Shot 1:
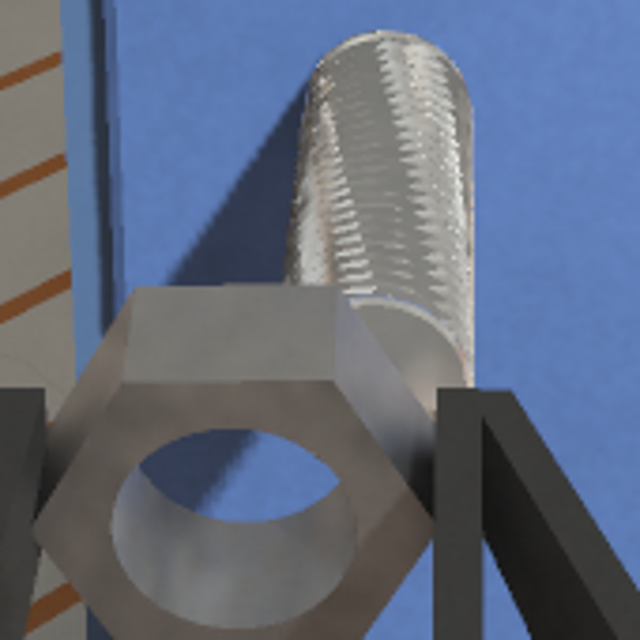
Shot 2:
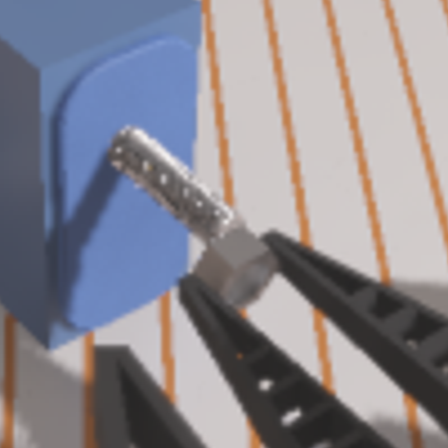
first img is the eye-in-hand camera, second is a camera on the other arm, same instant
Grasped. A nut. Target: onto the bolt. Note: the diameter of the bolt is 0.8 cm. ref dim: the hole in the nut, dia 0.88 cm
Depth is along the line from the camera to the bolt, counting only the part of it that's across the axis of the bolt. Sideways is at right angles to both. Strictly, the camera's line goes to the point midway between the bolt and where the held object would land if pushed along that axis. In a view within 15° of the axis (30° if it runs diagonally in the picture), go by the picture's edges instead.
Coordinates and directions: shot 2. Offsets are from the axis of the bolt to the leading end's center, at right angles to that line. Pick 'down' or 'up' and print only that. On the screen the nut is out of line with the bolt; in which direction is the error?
down
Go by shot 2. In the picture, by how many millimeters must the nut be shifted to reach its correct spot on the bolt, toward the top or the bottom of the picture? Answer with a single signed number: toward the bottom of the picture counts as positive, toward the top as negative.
-3.7 mm
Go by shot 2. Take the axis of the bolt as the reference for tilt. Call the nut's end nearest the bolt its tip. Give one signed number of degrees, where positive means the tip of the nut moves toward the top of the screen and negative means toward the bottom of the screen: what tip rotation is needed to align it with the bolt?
-3.2
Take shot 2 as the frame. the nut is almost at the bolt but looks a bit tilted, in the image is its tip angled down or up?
its tip is angled up.
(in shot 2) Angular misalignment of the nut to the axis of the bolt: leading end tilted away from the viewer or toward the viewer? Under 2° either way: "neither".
toward
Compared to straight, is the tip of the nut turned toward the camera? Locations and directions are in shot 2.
Yes
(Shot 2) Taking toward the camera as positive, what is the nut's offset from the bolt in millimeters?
3.1 mm
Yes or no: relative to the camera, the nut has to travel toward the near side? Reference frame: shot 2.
No
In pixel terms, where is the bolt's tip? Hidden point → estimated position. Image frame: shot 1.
(373, 389)
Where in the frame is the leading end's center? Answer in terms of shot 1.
(242, 426)
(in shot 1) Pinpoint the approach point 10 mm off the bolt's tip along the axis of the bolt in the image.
(367, 513)
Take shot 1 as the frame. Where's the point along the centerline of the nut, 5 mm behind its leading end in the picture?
(236, 502)
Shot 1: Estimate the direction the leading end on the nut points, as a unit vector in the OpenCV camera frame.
[-0.01, -0.53, 0.84]
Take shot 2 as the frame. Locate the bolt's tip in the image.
(228, 235)
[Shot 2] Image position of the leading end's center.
(221, 258)
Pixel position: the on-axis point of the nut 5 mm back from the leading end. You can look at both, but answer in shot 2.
(240, 277)
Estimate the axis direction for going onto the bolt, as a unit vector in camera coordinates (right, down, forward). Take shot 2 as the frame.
[-0.55, -0.58, 0.60]
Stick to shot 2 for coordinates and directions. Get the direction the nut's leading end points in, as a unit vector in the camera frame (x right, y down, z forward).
[-0.56, -0.65, 0.51]
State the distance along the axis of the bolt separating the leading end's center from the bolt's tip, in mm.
3.9 mm
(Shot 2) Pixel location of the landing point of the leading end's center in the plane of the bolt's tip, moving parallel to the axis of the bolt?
(206, 245)
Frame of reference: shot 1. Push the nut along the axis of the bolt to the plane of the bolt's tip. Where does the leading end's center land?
(248, 380)
